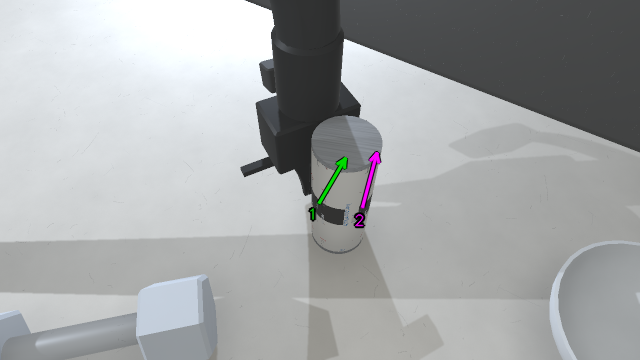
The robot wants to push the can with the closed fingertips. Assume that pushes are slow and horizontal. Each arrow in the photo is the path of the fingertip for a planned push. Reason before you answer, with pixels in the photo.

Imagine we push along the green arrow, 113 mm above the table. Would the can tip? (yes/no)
Center of mass: [341, 192]
Path: [319, 202] to [345, 158]
The push is 113 mm up, and the edge of the base is 26 mm past the center of mass.
Tipping takes table friction over about 0.2, and most tables have more.
Answer: yes
